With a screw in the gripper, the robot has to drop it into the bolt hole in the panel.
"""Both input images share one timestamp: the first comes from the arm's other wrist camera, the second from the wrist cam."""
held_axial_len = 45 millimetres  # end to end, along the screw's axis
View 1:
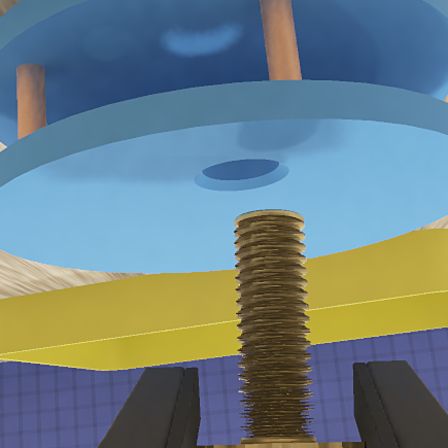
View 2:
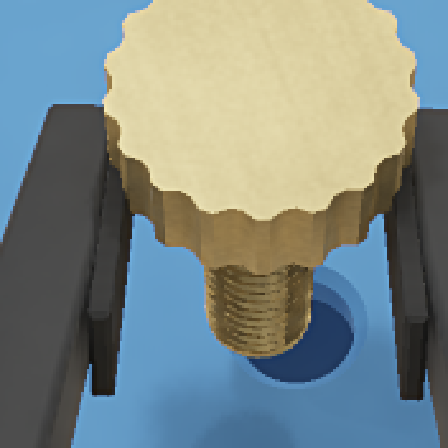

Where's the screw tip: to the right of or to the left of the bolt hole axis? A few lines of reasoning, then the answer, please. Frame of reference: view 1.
Tip at [268, 218], bolt hole at [241, 175]
Gap along the axis ≈ 8.9 mm
Pushed straight in, it lands at [262, 167]
Its miss has a component of 22.0 px to the right
Scale that way ≈ 5.89 px/mm
Offset = 22.0 / 5.89 = 3.7 mm
Answer: Right
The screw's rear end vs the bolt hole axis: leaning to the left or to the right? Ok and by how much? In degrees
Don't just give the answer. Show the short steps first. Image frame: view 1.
Tip at [268, 218]
30 mm back along its center line: [276, 407]
If it were straight, that would be at [291, 406]
The difference has a component of 14.6 px to the left
At about 6.54 px/mm, that's 14.6 / 6.54 = 2.2 mm
Its rear end leans asin(2.2 / 30) = 4° that way, so its tip points to the right
Answer: Left, 4°
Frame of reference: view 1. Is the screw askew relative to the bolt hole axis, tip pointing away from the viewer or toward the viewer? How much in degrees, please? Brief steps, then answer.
If it were straight, the screw would be seen about 75° from end-on
It's seen about 74° from end-on
Its rear end leans 75 - 74 = 1° toward the viewer, so its tip points away from the viewer
Answer: Away, 1°
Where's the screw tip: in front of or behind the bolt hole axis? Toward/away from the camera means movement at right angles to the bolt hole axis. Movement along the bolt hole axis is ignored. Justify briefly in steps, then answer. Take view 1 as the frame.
View 1: tip at [268, 218], bolt hole at [241, 175]
View 2: tip at [258, 312], bolt hole at [296, 324]
Let g be the gap along the axis, d the offset away from view 1's camera, and s the offset to the right in view 1
s ≈ 3.7 mm
In view 1 it looks 7.5 mm out along the axis: 0.95 g + 0.32 d = 7.5
In view 2 it looks 1.8 mm out along the axis: 0.47 g + 0.88 d + 0.07 s = 1.8
Solving: g = 8.9 mm, d = -3.0 mm
Answer: In front
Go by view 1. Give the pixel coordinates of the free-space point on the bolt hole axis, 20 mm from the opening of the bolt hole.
[254, 290]
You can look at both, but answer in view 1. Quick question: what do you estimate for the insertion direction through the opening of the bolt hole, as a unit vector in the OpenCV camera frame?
[-0.10, -0.95, 0.29]
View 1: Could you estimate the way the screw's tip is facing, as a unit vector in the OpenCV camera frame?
[-0.02, -0.95, 0.30]
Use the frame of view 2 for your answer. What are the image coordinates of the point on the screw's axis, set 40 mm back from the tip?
[260, 114]
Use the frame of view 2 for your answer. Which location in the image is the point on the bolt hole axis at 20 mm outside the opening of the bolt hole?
[286, 236]
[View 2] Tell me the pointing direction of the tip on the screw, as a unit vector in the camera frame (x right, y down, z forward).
[0.00, 0.57, 0.82]
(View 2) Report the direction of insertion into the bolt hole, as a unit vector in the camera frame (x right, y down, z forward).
[0.08, 0.58, 0.81]
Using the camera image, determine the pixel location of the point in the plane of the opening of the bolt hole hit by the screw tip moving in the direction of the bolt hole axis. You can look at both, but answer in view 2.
[263, 349]
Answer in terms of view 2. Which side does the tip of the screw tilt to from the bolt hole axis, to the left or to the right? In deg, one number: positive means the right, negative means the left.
-4
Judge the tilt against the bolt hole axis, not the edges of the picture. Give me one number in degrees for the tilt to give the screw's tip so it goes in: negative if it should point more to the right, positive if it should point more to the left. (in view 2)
-4°
